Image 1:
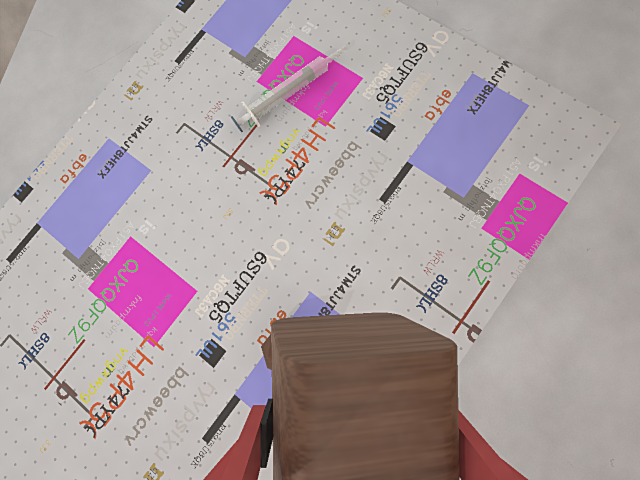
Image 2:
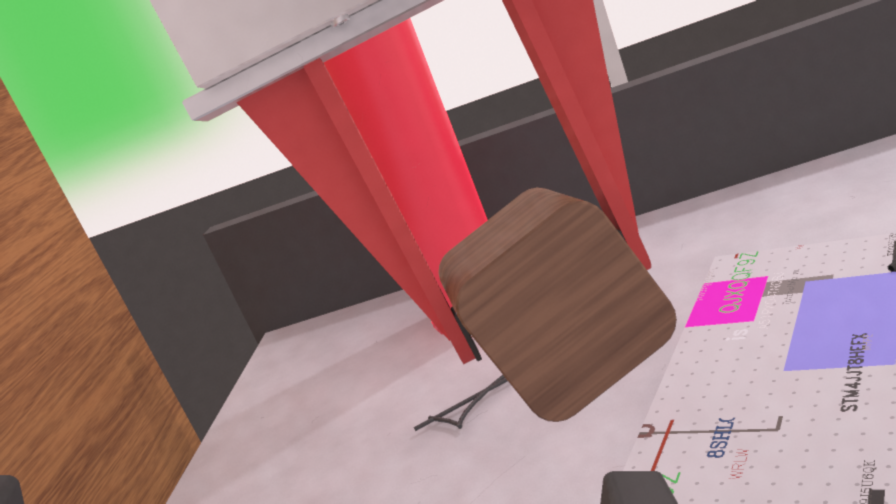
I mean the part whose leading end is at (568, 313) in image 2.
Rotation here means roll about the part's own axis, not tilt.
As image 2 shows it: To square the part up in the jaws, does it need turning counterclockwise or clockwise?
clockwise
